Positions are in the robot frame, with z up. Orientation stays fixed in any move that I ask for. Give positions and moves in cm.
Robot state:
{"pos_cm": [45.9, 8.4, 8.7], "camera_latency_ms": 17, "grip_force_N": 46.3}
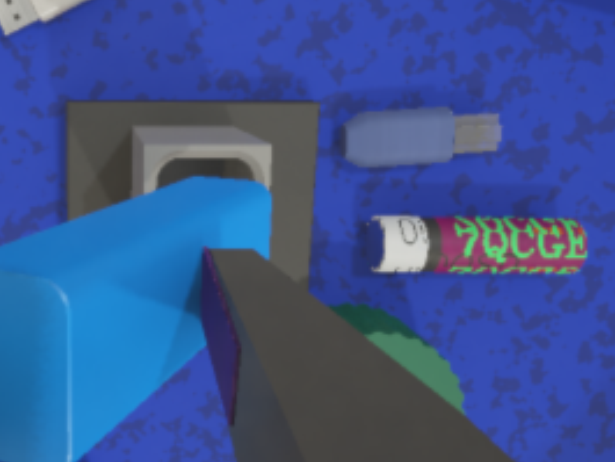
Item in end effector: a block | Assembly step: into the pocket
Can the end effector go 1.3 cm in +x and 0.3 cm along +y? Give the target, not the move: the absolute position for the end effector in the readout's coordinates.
[47.2, 8.7, 8.7]
